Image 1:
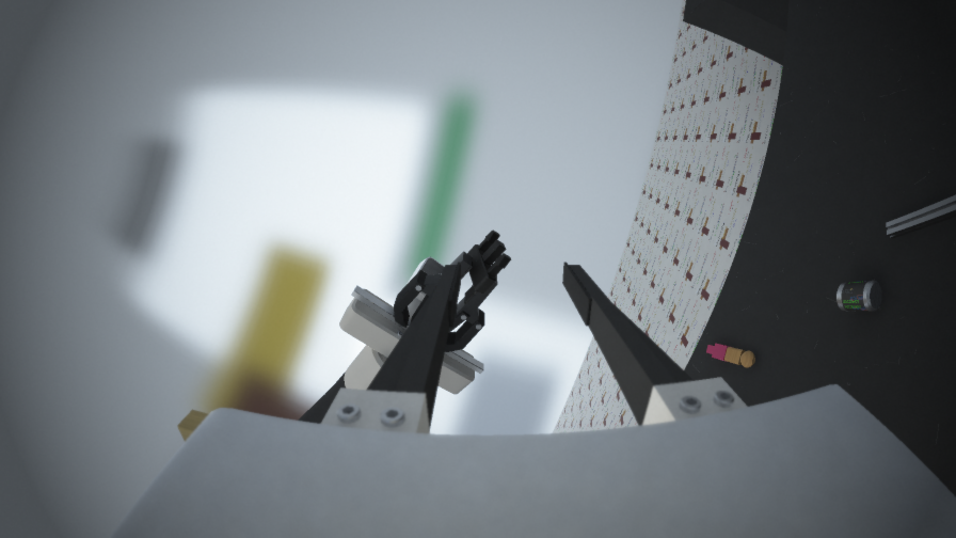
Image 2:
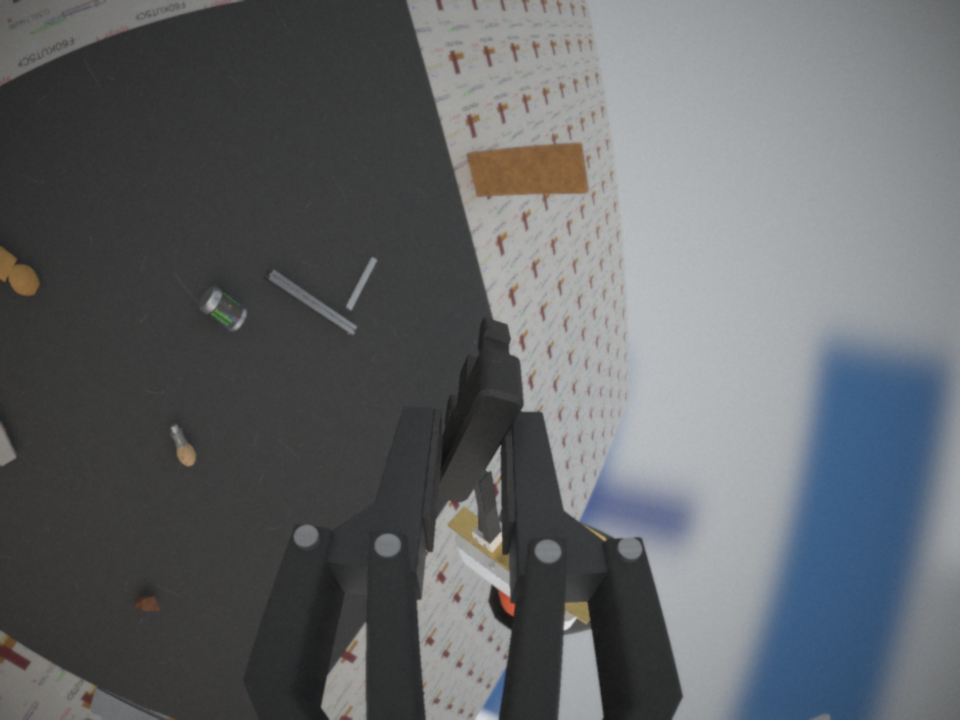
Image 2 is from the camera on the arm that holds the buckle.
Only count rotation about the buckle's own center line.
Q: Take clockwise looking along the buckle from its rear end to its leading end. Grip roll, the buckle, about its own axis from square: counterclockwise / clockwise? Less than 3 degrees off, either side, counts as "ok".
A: clockwise
